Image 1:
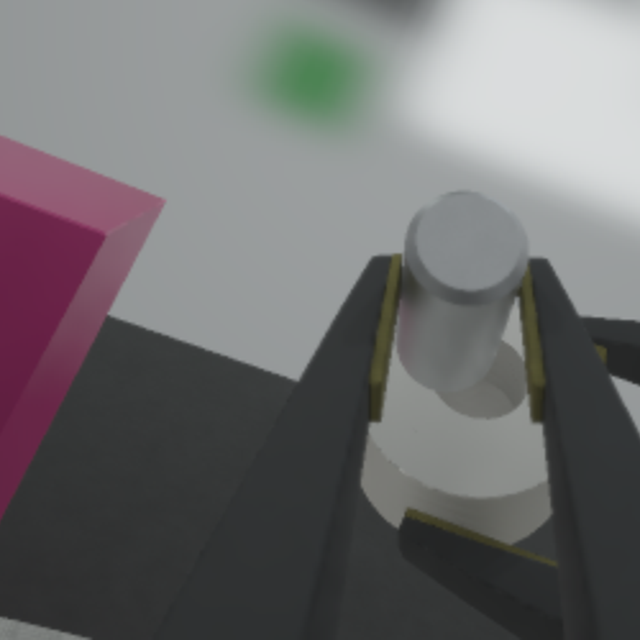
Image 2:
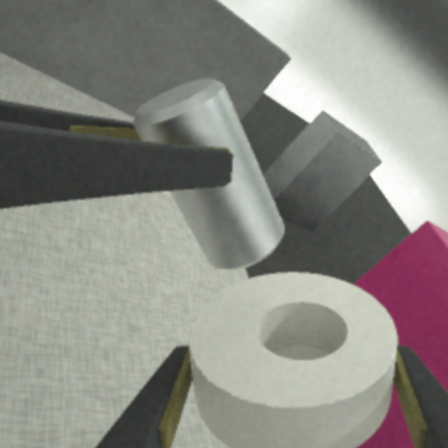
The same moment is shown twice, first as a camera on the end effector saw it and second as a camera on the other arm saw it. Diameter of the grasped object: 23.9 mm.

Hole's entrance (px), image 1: (479, 373)
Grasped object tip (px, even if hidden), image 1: (446, 341)
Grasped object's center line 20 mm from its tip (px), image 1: (454, 303)
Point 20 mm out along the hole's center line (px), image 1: (490, 317)
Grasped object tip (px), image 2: (247, 246)
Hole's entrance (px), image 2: (302, 328)
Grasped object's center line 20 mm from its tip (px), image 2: (219, 188)
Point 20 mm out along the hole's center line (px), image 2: (302, 270)
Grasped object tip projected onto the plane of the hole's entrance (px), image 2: (250, 314)
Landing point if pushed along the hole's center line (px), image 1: (434, 412)

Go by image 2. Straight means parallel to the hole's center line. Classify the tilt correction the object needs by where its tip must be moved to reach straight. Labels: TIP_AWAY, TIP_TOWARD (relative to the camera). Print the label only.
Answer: TIP_TOWARD

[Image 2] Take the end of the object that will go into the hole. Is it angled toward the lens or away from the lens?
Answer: Away from the lens

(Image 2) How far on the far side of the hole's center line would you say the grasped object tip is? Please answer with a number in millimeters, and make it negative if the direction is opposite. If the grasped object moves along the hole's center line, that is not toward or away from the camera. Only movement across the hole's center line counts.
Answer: 7.2

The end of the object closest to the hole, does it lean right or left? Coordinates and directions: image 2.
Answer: It leans right.

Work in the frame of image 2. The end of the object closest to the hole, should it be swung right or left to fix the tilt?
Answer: It should be swung left.

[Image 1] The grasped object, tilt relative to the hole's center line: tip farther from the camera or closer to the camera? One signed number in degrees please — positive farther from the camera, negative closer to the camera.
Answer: 20

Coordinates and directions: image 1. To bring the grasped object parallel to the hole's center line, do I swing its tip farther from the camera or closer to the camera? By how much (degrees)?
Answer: 20° closer
